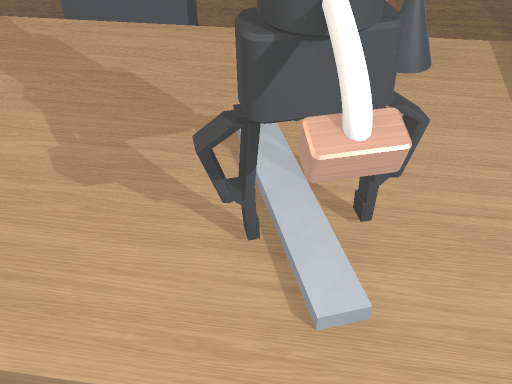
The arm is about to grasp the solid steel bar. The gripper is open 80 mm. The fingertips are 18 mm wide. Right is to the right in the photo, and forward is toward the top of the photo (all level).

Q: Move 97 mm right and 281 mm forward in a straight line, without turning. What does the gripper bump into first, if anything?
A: The solid steel bar
